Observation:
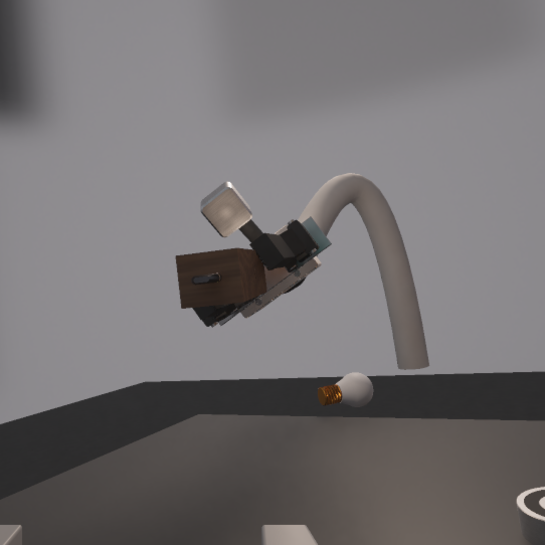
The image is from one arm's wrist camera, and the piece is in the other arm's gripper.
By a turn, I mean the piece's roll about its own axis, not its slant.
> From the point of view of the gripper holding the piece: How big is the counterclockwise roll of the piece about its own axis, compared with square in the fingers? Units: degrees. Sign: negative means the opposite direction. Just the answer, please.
30
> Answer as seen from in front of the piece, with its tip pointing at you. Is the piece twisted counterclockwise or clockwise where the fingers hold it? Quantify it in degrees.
30° clockwise
